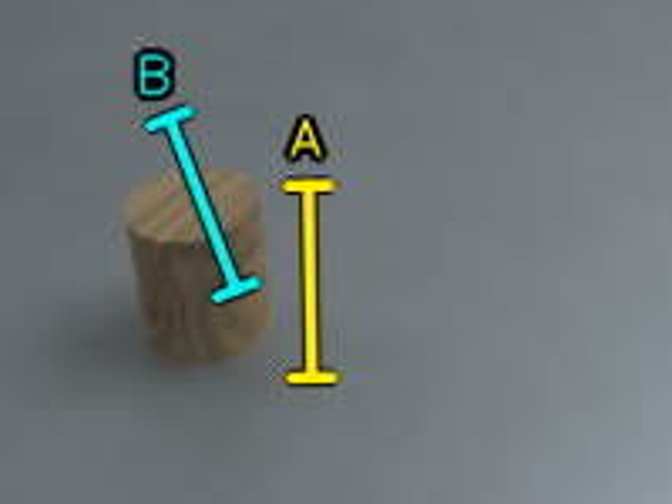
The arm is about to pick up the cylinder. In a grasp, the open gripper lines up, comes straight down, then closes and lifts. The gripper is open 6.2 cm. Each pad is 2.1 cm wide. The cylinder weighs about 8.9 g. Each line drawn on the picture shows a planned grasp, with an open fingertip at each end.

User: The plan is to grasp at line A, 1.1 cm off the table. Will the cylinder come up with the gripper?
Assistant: No
